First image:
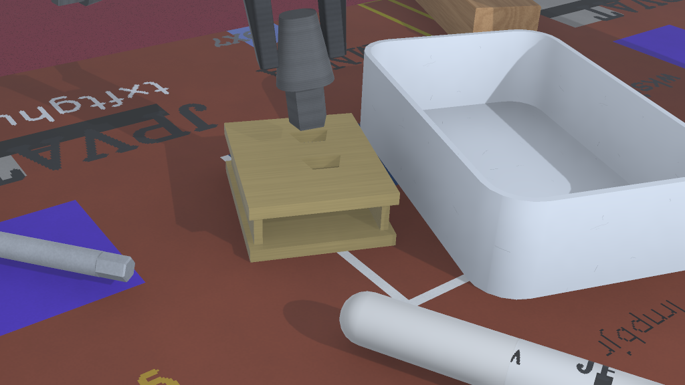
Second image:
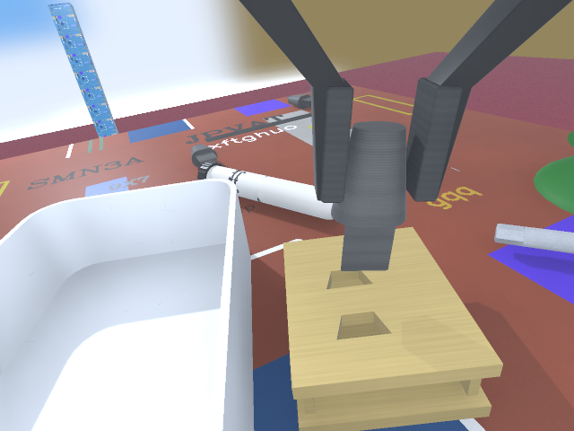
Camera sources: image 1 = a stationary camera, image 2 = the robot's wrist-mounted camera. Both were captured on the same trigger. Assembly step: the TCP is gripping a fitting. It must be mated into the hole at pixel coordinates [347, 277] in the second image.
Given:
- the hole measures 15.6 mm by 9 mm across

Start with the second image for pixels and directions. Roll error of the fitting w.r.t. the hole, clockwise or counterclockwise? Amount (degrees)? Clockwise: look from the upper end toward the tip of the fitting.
Clockwise, 1°
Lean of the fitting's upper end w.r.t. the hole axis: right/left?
Right
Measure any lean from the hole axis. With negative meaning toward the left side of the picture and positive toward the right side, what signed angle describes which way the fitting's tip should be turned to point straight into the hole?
+7°
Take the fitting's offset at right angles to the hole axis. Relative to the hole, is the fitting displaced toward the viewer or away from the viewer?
Toward the viewer
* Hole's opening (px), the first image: (323, 162)
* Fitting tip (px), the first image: (310, 124)
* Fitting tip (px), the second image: (361, 263)
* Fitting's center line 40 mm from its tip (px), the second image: (378, 135)
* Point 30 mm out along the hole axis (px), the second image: (343, 200)
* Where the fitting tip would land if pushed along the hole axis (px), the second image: (362, 292)
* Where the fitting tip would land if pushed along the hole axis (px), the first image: (309, 153)
